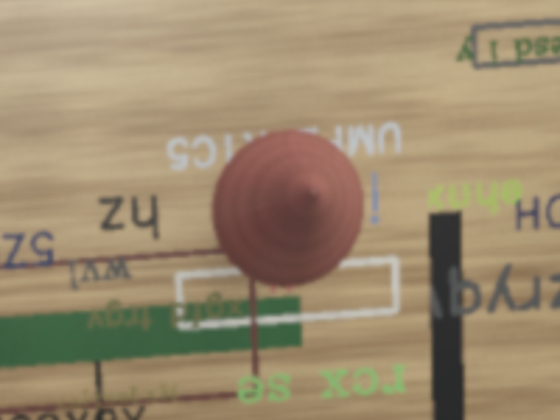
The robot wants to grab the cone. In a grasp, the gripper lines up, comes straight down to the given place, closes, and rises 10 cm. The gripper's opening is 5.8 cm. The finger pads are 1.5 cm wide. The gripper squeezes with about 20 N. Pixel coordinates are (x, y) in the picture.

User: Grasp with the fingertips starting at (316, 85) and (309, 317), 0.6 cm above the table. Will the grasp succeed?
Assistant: No
